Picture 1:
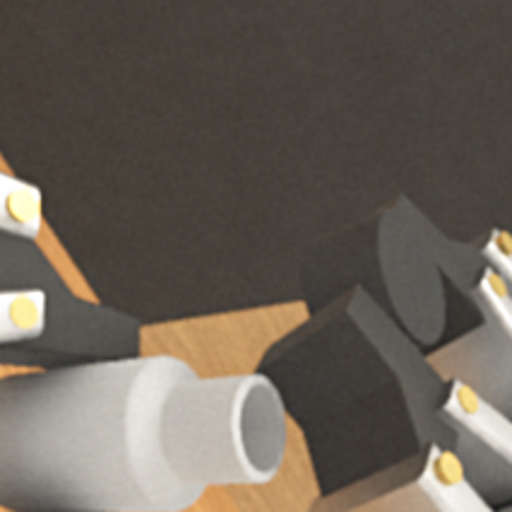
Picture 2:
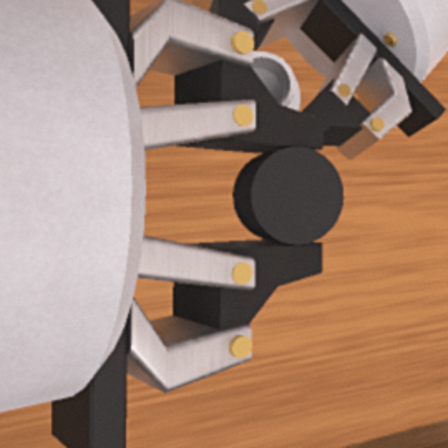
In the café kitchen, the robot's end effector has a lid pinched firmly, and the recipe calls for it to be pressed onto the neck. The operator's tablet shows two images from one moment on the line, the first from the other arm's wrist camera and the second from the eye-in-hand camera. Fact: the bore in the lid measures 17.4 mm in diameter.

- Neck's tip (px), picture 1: [262, 428]
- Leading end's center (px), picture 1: [337, 302]
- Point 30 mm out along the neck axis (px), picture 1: [458, 416]
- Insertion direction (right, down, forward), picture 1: [-0.88, 0.04, 0.47]
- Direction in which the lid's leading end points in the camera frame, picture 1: [-0.80, 0.19, 0.57]
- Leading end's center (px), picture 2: [277, 196]
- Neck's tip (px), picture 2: [264, 82]
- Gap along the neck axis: 4.6 mm
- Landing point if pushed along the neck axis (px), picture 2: [274, 196]
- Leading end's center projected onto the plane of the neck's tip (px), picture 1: [313, 306]
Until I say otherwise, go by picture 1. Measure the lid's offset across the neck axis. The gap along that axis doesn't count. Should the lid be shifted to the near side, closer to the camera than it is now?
Yes
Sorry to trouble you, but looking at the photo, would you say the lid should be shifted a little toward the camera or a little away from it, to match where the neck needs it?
toward
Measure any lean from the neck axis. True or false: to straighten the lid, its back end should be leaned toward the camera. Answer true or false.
false
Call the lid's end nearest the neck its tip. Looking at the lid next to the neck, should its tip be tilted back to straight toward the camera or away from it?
Its tip should be tilted back toward the camera.
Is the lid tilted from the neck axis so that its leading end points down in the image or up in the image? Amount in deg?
10 degrees down
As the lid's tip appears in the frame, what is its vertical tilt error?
Tip tilted down
